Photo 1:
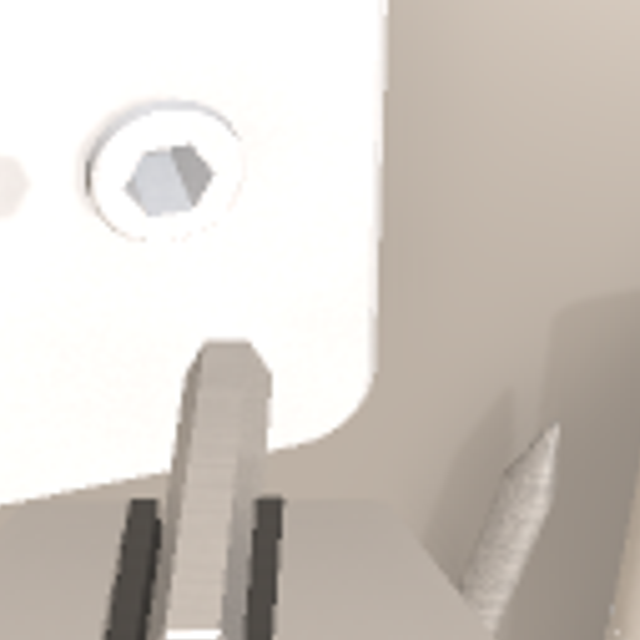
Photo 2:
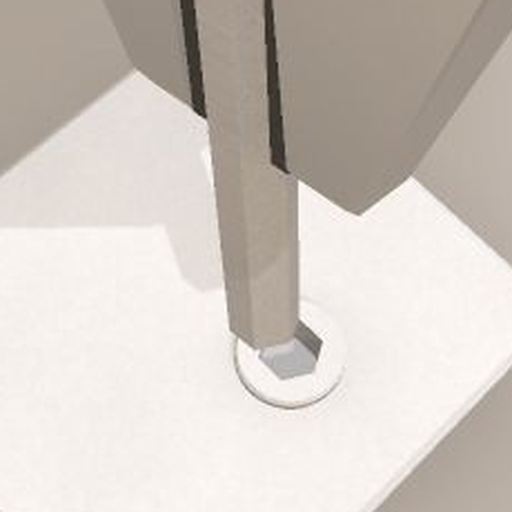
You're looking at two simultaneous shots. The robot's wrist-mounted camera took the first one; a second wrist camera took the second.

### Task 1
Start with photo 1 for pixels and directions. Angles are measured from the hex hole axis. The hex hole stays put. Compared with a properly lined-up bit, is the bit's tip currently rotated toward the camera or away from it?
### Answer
The tip is rotated 17° away from the camera.
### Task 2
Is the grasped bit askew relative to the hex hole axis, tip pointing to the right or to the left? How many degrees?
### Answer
Right, 14°
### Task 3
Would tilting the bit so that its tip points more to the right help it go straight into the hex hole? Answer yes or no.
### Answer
no
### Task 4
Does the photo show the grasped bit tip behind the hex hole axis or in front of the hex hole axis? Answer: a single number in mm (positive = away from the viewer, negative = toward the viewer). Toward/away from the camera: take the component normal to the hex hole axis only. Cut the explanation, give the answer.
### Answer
+3.9
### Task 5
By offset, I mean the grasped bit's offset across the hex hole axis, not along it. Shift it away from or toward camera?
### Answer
Toward
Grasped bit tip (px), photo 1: (229, 372)
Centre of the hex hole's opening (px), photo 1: (169, 181)
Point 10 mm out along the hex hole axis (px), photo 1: (202, 261)
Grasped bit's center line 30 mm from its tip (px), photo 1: (201, 612)
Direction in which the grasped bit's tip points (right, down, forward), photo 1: [-0.01, -0.58, 0.82]
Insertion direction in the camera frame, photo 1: [-0.31, -0.71, 0.63]
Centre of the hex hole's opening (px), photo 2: (290, 349)
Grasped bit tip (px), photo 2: (265, 325)
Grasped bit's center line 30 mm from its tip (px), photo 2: (247, 34)
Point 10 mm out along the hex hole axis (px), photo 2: (294, 322)
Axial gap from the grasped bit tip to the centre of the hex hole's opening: 17.9 mm
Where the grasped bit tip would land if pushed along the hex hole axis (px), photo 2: (262, 373)
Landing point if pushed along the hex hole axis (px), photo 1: (169, 224)
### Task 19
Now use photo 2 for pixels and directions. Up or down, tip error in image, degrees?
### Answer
Down 22°
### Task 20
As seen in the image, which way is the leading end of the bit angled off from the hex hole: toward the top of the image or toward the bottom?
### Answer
bottom
